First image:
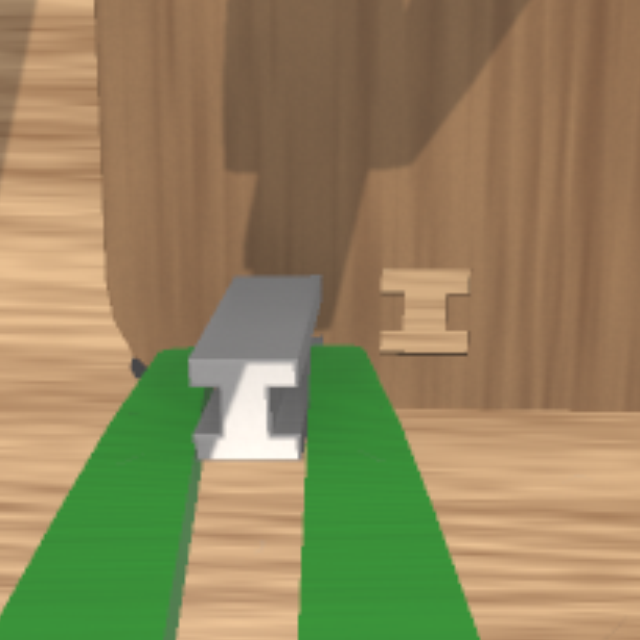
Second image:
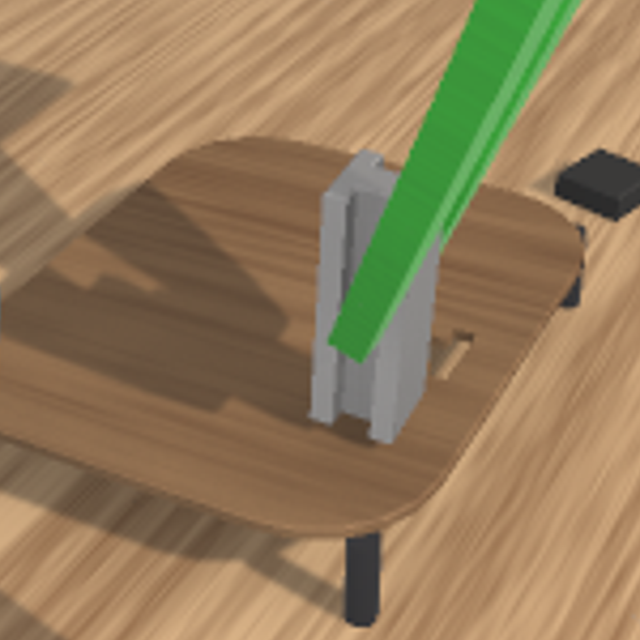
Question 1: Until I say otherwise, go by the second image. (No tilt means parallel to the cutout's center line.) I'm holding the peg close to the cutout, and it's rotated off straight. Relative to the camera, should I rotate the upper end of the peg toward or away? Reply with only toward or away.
away

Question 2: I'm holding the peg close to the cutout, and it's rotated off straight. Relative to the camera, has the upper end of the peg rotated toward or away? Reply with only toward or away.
toward

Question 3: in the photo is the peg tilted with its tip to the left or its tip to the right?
left

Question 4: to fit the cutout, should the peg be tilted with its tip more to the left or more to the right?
right

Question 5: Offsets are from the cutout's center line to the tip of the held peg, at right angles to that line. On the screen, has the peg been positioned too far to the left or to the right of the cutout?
It has been positioned too far to the left.

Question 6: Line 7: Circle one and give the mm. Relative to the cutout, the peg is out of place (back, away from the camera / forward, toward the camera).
Forward, toward the camera, 19.9 mm

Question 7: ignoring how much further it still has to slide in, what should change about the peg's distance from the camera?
make it farther
